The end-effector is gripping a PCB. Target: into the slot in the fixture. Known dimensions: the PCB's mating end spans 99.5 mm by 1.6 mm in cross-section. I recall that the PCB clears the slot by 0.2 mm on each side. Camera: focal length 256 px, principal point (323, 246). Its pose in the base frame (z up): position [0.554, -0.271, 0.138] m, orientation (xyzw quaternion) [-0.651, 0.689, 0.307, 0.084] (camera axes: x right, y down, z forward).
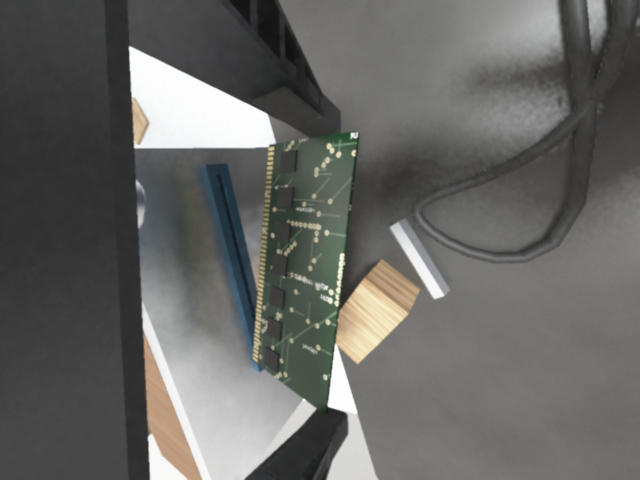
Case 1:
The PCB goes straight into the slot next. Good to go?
No. Swing the PCB's rear end 8° toward the top of the picture and 7° further from the camera, pivoting on its leading end. Roll it 16° anticlockwise, as seen from its rear end. Move the PCB 10.0 mm toward the bottom of the picture and 5.6 mm further from the camera. Then slide it straight in.
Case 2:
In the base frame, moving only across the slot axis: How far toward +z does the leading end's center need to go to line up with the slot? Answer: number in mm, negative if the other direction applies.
-0.4
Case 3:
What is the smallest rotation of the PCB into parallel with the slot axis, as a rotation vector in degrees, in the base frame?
[9, 0, 4]
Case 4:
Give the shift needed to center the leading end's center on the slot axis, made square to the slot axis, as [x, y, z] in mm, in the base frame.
[-11.5, 0.0, -0.4]
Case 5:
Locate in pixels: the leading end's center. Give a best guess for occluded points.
(261, 257)
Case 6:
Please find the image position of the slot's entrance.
(244, 277)
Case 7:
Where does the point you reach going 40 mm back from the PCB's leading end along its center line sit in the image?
(329, 278)
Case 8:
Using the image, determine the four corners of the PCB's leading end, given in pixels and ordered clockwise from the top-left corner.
(267, 150), (270, 151), (255, 354), (252, 355)
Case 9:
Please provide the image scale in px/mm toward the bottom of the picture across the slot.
2.0
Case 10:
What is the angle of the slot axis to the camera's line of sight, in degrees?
42°
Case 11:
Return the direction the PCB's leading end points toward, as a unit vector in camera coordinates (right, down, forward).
[-0.76, -0.16, 0.63]
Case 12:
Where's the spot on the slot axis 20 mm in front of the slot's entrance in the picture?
(274, 281)
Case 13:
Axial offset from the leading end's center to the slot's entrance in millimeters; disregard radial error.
15.2 mm
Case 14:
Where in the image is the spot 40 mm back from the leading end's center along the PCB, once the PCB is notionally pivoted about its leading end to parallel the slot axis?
(338, 264)
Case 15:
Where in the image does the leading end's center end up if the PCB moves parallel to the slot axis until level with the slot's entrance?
(238, 256)
